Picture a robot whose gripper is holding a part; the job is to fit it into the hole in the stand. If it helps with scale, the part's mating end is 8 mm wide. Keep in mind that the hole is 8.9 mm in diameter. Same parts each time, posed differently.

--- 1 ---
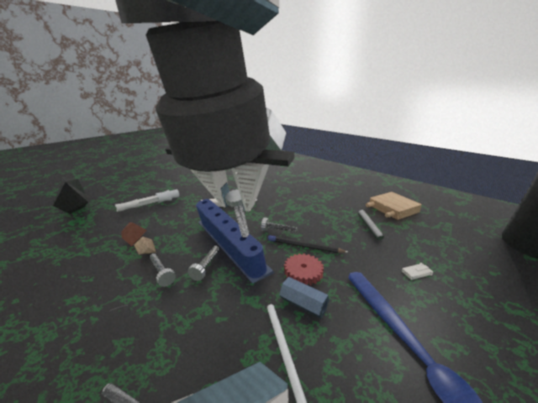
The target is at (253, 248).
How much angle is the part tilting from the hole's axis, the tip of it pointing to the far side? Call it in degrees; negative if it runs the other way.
+6
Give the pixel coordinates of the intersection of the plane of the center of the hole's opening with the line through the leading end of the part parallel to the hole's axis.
(249, 253)
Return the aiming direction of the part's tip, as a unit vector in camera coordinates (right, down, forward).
[0.14, 0.80, 0.58]
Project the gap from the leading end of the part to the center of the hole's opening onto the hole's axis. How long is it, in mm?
26.1 mm

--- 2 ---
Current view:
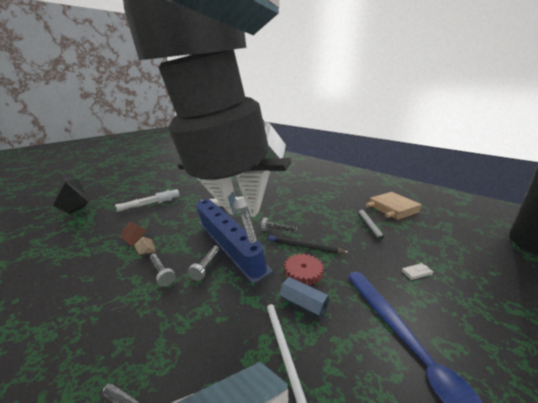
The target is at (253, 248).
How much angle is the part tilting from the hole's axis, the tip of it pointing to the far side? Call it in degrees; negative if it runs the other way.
+1
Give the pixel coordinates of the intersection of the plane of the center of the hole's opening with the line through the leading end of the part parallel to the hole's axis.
(254, 245)
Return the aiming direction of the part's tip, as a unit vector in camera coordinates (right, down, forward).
[0.21, 0.84, 0.51]
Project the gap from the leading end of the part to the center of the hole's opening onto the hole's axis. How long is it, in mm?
7.5 mm

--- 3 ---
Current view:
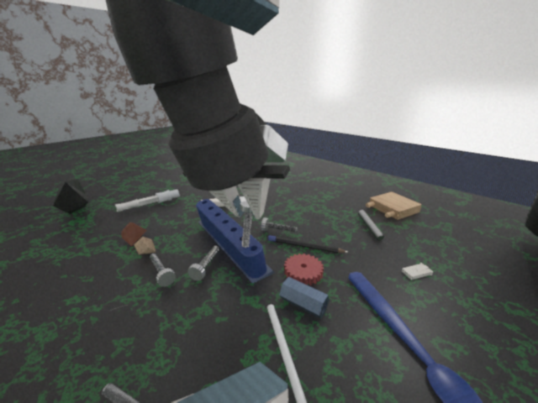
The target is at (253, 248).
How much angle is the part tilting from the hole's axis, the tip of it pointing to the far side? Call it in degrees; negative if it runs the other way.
-7
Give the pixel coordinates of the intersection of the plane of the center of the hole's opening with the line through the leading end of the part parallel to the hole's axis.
(245, 246)
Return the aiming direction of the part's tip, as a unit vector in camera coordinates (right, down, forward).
[-0.11, 0.93, 0.34]
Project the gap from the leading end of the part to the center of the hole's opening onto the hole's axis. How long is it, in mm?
1.3 mm

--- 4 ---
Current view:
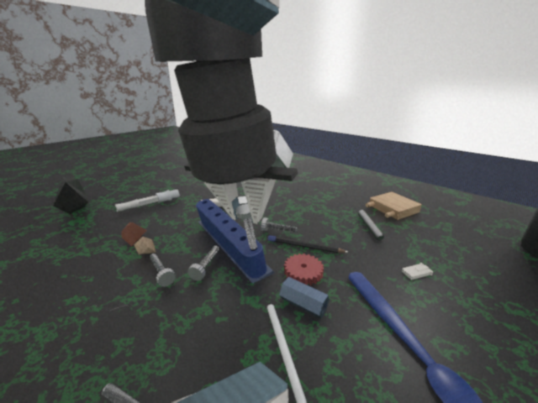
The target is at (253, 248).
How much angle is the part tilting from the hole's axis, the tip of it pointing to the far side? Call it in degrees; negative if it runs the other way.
0
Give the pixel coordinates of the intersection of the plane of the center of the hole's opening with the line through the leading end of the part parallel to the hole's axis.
(253, 248)
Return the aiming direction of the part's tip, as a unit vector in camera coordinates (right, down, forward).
[0.15, 0.86, 0.49]
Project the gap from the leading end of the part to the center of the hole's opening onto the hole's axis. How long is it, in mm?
2.0 mm

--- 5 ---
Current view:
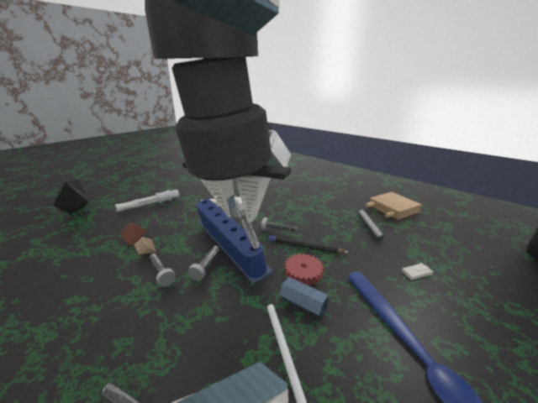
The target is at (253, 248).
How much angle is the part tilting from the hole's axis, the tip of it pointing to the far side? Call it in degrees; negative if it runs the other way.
-8
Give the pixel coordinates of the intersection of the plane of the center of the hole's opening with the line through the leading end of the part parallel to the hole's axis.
(257, 249)
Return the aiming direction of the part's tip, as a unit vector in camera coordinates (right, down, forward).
[0.34, 0.86, 0.37]
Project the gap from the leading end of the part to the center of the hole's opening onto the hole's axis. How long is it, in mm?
4.0 mm

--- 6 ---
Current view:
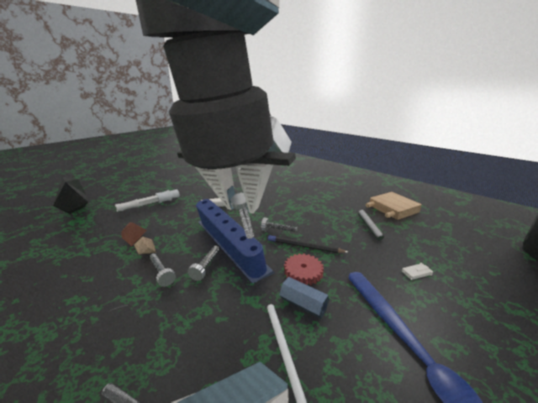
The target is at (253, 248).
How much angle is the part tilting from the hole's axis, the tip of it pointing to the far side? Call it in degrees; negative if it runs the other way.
+5
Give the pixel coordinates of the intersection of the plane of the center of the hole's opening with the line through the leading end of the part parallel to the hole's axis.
(253, 249)
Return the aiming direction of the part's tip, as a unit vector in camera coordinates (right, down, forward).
[0.16, 0.81, 0.57]
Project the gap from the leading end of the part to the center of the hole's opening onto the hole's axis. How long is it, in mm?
18.2 mm

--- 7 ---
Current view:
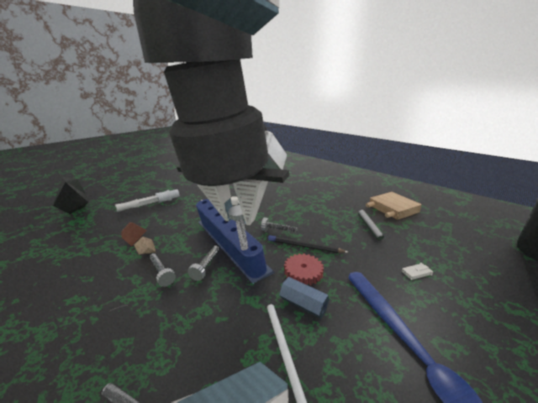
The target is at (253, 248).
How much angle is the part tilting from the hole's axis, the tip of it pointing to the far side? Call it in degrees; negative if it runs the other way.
+2
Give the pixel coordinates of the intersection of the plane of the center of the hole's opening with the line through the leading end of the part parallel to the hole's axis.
(245, 249)
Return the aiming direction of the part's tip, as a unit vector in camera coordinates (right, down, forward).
[0.09, 0.85, 0.52]
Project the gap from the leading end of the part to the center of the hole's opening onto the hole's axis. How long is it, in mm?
2.5 mm

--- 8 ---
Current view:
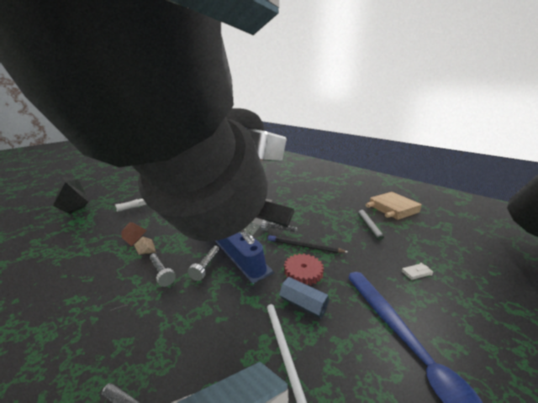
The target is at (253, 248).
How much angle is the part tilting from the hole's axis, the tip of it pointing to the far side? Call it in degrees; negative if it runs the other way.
+27
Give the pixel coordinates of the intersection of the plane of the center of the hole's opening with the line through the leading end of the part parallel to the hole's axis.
(252, 249)
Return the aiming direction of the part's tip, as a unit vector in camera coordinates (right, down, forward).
[0.20, 0.50, 0.84]
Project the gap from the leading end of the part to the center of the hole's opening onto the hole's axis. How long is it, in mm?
12.0 mm
